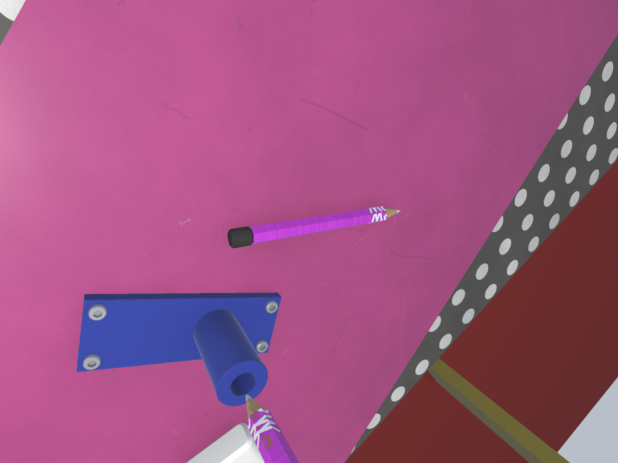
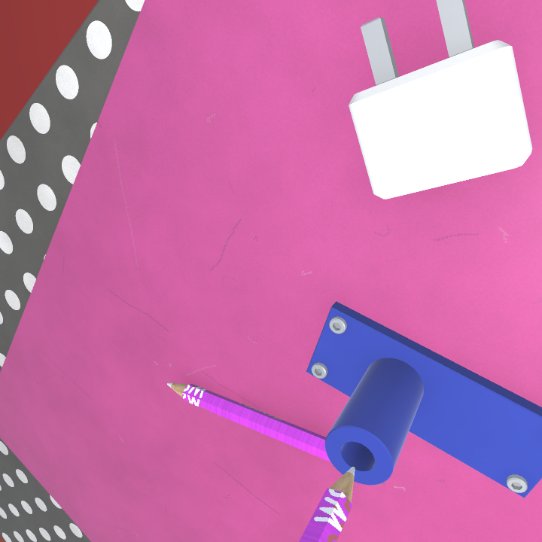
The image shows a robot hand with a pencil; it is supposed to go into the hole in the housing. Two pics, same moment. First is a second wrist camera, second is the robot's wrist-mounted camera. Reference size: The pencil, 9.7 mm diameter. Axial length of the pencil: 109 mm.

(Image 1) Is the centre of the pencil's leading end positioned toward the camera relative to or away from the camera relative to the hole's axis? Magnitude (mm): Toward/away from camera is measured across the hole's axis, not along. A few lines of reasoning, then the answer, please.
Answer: Image 1: leading end at (246, 395), hole at (243, 384)
Image 2: leading end at (353, 467), hole at (357, 456)
Let g be the gap along the axis, d the offset away from image 1's camera, and s the offset to the right in image 1
s ≈ -0.8 mm
In image 1 it looks 4.5 mm out along the axis: 0.72 g + 0.69 d = 4.5
In image 2 it looks 3.6 mm out along the axis: 0.73 g - 0.59 d + 0.35 s = 3.6
Solving: g = 5.7 mm, d = 0.5 mm
Answer: Away, 0.5 mm
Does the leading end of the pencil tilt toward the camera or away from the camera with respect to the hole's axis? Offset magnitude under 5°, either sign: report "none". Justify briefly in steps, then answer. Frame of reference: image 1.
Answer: Leading end at (246, 395)
30 mm back along its center line: (276, 451)
If it were straight, that would be at (275, 454)
The difference has a component of 2.0 px toward the camera
At about 1.78 px/mm, that's 2.0 / 1.78 = 1.1 mm
Its tail end leans asin(1.1 / 30) = 2° that way, so its leading end points away from the camera
Answer: none
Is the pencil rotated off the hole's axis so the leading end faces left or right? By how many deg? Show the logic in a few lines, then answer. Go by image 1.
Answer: Leading end at (246, 395)
30 mm back along its center line: (276, 451)
If it were straight, that would be at (275, 454)
The difference has a component of 1.5 px right
At about 3.06 px/mm, that's 1.5 / 3.06 = 0.5 mm
Its tail end leans asin(0.5 / 30) = 1° that way, so its leading end points left
Answer: Left, 1°
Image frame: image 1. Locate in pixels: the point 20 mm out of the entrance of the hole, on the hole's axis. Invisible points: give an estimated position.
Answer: (260, 418)
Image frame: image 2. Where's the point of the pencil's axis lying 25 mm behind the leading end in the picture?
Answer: (321, 533)
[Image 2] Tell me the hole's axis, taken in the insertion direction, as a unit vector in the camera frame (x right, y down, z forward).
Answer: [0.48, -0.36, 0.80]
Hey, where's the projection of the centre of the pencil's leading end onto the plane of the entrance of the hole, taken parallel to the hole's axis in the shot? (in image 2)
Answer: (359, 455)
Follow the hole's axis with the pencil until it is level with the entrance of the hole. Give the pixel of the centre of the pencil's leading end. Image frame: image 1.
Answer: (242, 386)
